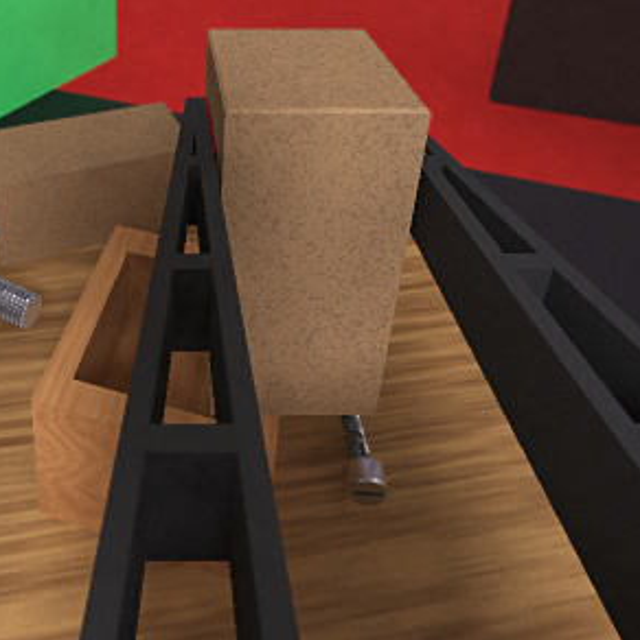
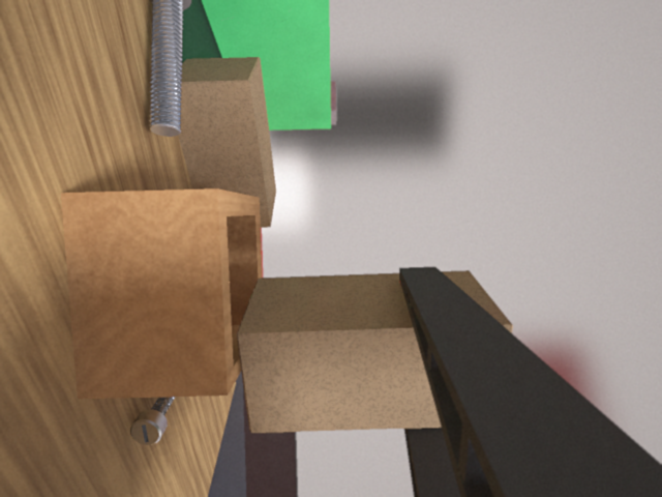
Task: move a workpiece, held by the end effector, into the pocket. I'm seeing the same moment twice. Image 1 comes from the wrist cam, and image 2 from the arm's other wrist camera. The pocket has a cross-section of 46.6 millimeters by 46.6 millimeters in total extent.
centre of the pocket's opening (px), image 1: (181, 327)
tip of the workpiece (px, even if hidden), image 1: (276, 344)
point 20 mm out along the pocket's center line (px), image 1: (183, 272)
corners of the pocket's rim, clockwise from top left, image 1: (127, 251), (273, 283), (254, 430), (72, 378)
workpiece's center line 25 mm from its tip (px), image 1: (283, 273)
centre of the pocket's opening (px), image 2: (246, 279)
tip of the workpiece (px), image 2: (253, 349)
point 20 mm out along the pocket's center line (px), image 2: (300, 278)
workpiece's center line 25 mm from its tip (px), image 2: (320, 347)
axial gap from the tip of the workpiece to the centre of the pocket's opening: 1.5 mm
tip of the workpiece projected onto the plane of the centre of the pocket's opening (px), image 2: (249, 349)
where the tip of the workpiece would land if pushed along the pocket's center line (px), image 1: (276, 348)
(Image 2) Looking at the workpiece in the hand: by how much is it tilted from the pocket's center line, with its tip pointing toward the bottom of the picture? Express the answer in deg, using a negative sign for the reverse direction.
+1
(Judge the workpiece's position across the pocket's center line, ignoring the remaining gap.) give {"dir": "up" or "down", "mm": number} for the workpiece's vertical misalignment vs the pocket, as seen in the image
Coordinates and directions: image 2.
{"dir": "down", "mm": 25.3}
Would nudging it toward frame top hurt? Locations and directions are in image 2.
No
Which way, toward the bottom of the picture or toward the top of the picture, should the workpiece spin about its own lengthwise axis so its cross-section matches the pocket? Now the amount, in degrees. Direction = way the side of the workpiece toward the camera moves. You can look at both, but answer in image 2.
up, 16°
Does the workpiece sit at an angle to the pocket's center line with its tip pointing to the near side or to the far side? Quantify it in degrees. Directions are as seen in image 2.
far side, 1°
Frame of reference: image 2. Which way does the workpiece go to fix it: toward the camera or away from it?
Toward the camera, 7.2 mm.
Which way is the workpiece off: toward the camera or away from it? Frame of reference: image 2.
Away from the camera, 7.2 mm.
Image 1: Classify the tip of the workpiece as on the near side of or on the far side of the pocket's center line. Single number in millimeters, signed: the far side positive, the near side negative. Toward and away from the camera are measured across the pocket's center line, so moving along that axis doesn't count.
-1.8
